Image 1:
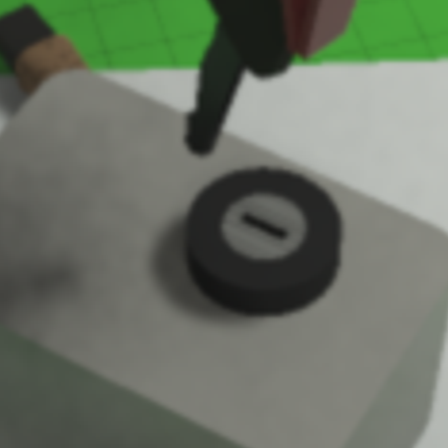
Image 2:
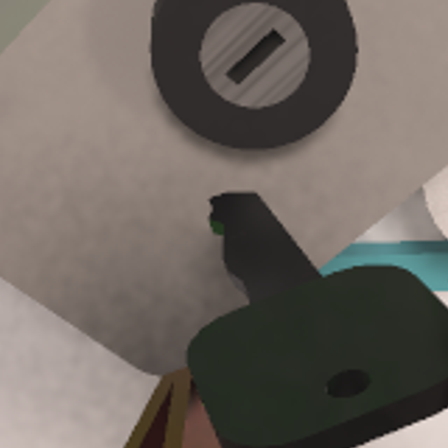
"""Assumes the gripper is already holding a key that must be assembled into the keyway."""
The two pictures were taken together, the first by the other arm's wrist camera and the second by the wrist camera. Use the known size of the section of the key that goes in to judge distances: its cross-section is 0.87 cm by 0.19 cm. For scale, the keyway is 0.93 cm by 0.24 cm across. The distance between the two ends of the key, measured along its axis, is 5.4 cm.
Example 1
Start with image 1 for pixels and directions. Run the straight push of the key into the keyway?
Not yet. Swing the key's back end 13.4° left and 8.4° to the far side, pivoting on its tip. Turn it 30.2° counterclockwise, as seen from its back end. Shift the key 13 mm right and 2 mm to the near side. Then guide it straight in.

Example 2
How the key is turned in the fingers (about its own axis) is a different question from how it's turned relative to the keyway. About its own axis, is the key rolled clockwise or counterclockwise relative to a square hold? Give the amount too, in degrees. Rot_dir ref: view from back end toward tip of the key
11.1° clockwise
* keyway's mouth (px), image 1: [264, 226]
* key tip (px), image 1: [191, 144]
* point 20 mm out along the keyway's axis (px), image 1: [266, 148]
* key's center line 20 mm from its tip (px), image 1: [218, 73]
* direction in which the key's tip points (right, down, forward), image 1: [-0.26, 0.39, 0.88]
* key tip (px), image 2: [220, 201]
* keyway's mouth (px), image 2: [255, 57]
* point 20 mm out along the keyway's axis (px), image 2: [265, 125]
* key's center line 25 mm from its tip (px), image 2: [273, 280]
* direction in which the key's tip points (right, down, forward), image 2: [-0.32, -0.46, 0.83]
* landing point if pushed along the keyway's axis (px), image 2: [215, 135]
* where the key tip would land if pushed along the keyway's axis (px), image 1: [193, 215]

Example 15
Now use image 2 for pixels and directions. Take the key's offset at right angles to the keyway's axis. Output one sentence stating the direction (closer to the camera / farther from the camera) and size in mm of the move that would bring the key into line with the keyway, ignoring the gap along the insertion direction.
Move it 11 mm closer to the camera.

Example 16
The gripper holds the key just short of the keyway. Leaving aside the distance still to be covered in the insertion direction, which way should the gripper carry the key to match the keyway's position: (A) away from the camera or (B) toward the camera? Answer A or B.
B
